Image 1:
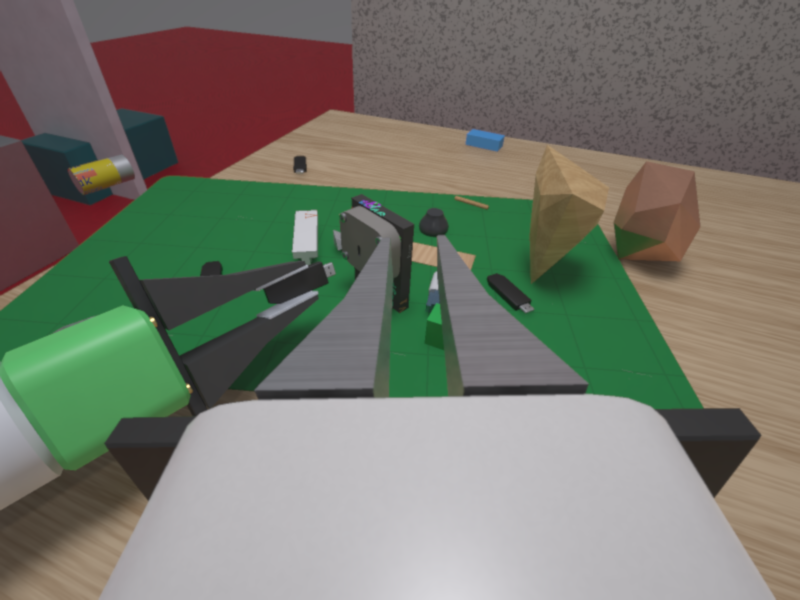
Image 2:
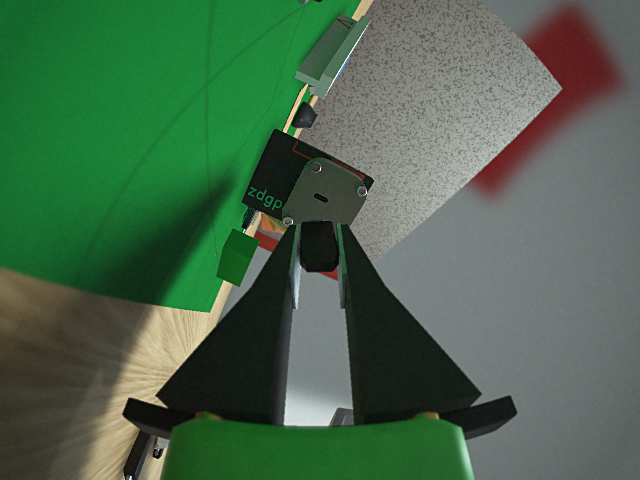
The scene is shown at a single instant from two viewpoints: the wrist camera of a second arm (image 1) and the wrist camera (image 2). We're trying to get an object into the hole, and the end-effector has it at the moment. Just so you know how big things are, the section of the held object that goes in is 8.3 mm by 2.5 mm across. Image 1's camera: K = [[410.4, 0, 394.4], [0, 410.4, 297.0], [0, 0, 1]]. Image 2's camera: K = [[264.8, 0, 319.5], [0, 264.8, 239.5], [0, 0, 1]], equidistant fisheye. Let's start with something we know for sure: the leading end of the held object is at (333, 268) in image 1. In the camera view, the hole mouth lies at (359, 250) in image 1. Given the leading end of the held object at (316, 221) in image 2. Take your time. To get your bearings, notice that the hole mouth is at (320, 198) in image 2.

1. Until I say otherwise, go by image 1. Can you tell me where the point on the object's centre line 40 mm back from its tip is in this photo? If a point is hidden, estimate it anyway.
(274, 292)

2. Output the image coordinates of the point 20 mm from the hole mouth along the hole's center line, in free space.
(334, 262)

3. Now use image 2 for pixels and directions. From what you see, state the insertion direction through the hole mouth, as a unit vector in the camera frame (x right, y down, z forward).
[0.00, -0.45, 0.89]

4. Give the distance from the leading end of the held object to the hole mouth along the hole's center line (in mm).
24.7 mm

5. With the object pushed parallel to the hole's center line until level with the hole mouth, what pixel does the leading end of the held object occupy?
(316, 205)

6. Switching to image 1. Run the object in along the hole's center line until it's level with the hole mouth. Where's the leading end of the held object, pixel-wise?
(364, 254)

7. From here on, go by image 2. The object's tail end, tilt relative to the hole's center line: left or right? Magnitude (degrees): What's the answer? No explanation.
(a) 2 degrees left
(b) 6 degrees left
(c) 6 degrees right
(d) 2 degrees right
d

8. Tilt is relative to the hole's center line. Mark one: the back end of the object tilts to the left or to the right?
right

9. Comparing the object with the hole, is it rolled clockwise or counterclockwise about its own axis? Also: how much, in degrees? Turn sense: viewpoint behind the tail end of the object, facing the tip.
Counterclockwise, 28 degrees

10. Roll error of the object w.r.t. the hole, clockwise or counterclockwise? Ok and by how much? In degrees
Counterclockwise, 28 degrees

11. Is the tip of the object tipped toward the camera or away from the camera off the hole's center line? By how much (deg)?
Away, 2 degrees

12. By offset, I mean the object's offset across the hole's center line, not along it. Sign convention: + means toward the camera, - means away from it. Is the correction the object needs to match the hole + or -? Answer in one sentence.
The correction is +.

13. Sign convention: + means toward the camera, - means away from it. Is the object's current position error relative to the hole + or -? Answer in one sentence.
The error is -.
